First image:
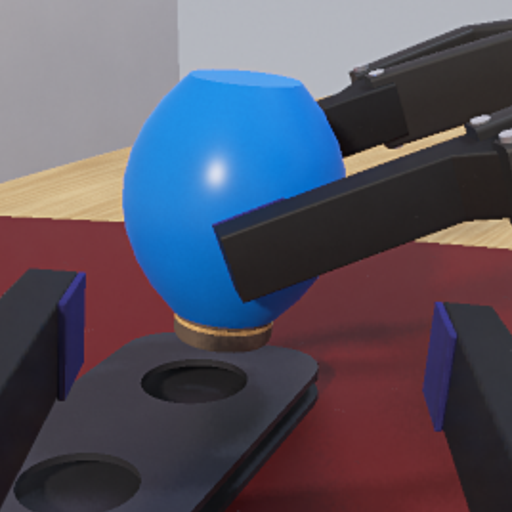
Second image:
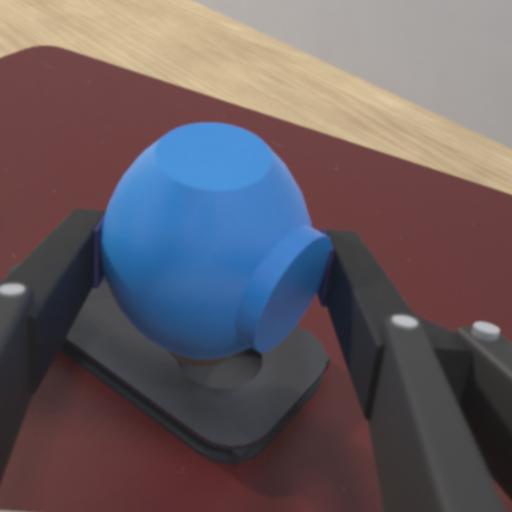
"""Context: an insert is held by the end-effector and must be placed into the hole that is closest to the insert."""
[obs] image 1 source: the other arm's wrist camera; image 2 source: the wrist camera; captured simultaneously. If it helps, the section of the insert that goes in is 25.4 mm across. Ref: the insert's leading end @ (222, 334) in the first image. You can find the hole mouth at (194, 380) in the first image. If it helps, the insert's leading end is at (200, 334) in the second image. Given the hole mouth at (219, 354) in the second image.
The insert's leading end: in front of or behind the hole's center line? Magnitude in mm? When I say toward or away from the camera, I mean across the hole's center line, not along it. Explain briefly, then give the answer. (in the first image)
The first image: leading end at (222, 334), hole at (194, 380)
The second image: leading end at (200, 334), hole at (219, 354)
Let g be the gap along the axis, d the offset away from the first image's camera, and s the offset to the right in the first image
s ≈ 7.9 mm
In the first image it looks 11.5 mm out along the axis: 0.91 g + 0.42 d - 0.01 s = 11.5
In the second image it looks -6.5 mm across the axis (right is positive): 0.99 d - 0.12 s = -6.5
Solving: g = 15.3 mm, d = -5.6 mm
Answer: In front, 5.6 mm

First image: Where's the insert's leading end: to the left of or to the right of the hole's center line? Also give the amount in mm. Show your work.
Leading end at (222, 334), hole at (194, 380)
Gap along the axis ≈ 15.2 mm
Pushed straight in, it lands at (223, 388)
Its miss has a component of 29.4 px to the right
Scale that way ≈ 3.74 px/mm
Offset = 29.4 / 3.74 = 7.9 mm
Answer: Right, 7.9 mm

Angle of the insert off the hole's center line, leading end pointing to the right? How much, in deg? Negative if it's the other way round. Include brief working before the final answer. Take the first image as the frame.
Leading end at (222, 334)
50 mm back along its center line: (239, 145)
If it were straight, that would be at (217, 144)
The difference has a component of 22.3 px to the right
At about 4.1 px/mm, that's 22.3 / 4.1 = 5.4 mm
Its upper end leans asin(5.4 / 50) = 6° that way, so its leading end points to the left
Answer: -6
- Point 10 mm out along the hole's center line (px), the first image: (192, 346)
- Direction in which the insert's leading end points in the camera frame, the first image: [-0.10, 0.92, 0.39]
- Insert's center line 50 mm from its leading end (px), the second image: (209, 209)
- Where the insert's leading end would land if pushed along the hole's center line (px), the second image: (197, 368)

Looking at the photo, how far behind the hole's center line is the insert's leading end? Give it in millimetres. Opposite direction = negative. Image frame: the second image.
-7.0

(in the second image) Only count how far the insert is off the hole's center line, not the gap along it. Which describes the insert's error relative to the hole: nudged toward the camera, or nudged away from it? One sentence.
It's nudged toward the camera.
